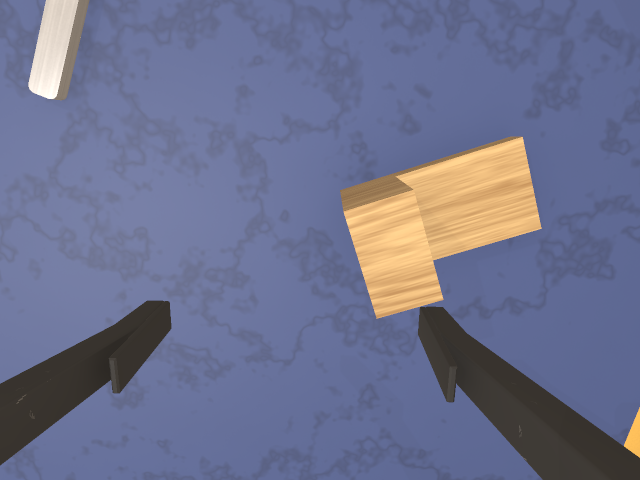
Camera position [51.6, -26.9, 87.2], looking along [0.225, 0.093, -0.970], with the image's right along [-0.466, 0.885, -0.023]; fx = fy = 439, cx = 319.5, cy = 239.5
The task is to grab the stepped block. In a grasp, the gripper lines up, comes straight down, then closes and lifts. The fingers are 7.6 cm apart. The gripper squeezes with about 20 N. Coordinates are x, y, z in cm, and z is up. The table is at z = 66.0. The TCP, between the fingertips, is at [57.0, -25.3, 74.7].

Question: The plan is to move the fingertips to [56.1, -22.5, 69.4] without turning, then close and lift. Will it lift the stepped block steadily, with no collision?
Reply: Yes

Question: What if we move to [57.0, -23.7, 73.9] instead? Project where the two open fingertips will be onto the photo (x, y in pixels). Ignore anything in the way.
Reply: [225, 325] and [455, 330]

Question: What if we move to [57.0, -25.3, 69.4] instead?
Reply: [215, 263] and [393, 267]

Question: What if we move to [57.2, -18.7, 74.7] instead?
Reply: [355, 410] and [592, 416]
